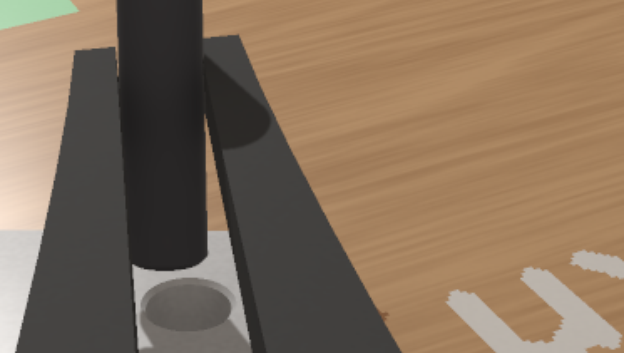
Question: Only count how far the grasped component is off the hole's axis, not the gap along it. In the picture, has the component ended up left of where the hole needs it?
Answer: Yes

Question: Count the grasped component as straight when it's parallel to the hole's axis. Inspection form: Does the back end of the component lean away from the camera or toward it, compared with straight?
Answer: The back end leans 15° away from the camera.

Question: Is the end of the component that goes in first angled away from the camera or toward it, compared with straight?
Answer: toward

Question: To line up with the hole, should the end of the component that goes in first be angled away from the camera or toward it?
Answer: away

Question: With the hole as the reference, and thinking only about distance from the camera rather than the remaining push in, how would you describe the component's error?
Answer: Further from the camera than the target

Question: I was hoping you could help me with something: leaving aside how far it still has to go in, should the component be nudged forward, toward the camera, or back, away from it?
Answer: forward

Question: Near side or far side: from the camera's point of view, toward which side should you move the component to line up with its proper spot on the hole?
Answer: Near side
